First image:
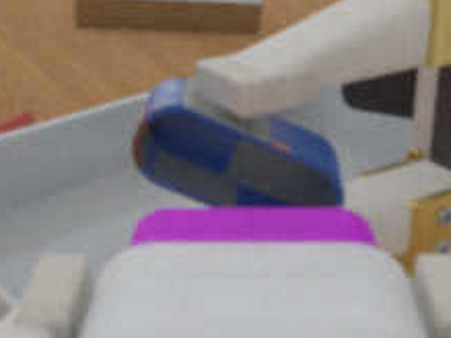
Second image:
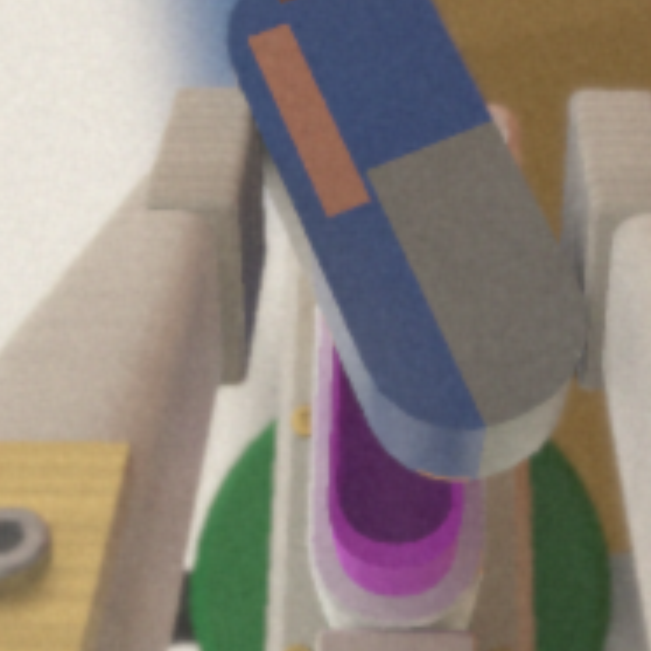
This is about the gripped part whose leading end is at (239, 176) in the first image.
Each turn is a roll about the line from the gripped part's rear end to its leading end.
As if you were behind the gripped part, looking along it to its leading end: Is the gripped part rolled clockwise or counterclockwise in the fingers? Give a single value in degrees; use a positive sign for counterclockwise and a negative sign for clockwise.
24
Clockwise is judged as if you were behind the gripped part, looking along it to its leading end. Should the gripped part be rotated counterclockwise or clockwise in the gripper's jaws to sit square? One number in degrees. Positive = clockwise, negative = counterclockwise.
24
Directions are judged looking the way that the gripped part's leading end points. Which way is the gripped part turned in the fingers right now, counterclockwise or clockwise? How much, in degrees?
Counterclockwise, 24°
